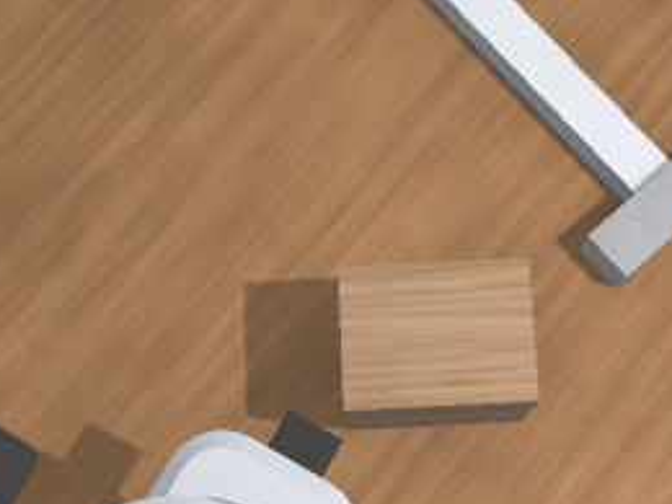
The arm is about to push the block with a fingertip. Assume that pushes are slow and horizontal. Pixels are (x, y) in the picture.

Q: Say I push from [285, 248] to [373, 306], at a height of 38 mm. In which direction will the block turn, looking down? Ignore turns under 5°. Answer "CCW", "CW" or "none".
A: none
